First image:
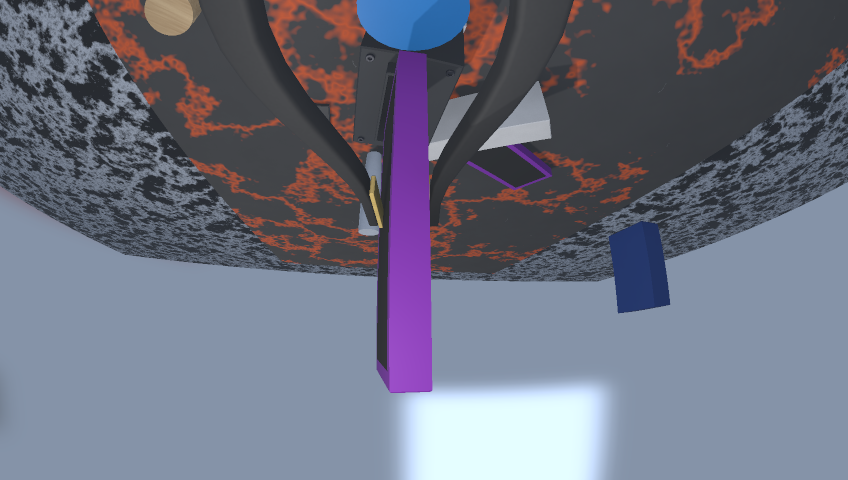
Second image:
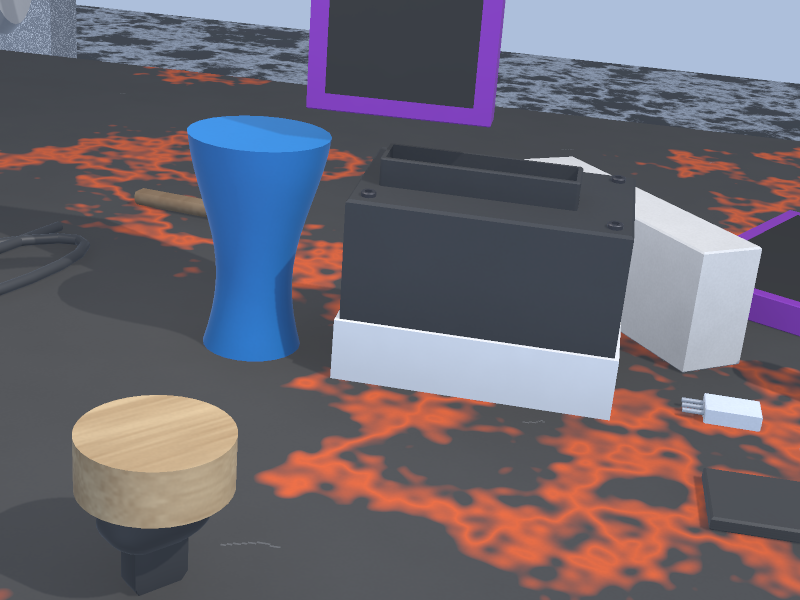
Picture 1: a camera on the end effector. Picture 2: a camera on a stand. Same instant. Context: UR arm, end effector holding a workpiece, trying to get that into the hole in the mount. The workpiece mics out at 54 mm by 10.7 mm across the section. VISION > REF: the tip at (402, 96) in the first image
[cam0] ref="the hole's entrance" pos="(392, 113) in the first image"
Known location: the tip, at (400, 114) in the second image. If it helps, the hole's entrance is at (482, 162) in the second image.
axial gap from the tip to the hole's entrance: 11 mm

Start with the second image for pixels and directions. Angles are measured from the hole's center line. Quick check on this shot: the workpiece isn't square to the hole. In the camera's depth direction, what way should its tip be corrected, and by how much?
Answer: Away from the camera, 4.6°

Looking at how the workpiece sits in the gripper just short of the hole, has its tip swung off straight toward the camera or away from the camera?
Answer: Its tip has swung 4.6° toward the camera.

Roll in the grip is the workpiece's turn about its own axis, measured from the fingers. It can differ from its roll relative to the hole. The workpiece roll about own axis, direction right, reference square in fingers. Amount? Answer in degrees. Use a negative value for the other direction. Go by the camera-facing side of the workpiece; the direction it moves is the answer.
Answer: -11.8
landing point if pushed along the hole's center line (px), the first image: (404, 81)
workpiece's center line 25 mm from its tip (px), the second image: (406, 28)
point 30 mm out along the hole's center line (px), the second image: (493, 61)
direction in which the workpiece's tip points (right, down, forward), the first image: [-0.01, -0.95, 0.31]
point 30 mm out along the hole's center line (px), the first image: (385, 158)
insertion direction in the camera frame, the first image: [0.07, -0.95, 0.31]
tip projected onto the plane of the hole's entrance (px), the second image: (397, 149)
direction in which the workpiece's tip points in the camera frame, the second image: [-0.07, 0.93, 0.36]
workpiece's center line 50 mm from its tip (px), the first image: (398, 193)

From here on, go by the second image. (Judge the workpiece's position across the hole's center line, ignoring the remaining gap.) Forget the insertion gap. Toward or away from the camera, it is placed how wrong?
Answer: Too far away from the camera
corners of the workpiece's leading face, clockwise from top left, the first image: (399, 49), (426, 53), (404, 132), (384, 130)

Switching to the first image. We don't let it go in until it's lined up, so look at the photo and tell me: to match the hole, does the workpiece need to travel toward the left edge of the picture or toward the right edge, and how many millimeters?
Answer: Toward the left edge, 3 mm

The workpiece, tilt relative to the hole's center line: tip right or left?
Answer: left

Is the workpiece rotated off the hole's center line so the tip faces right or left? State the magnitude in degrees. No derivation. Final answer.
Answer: left, 4.6°
